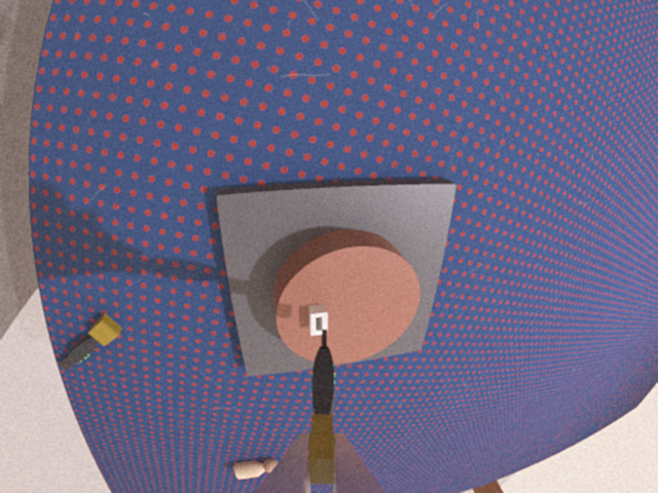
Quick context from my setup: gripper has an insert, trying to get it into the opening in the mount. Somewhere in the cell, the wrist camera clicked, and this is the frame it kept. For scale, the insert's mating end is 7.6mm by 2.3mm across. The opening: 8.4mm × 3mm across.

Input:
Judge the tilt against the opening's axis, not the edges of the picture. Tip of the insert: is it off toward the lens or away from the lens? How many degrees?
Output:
Away from the lens, 12°
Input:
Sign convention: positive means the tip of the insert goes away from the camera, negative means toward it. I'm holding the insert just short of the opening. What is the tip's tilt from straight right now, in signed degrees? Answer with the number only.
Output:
12
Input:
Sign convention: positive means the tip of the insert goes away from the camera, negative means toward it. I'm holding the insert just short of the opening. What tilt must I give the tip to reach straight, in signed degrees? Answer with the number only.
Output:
-12
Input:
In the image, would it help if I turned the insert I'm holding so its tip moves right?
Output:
No
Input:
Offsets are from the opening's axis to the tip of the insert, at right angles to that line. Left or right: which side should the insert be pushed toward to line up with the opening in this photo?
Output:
left
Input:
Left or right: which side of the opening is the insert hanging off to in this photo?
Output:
right
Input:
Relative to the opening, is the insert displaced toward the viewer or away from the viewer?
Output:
Toward the viewer
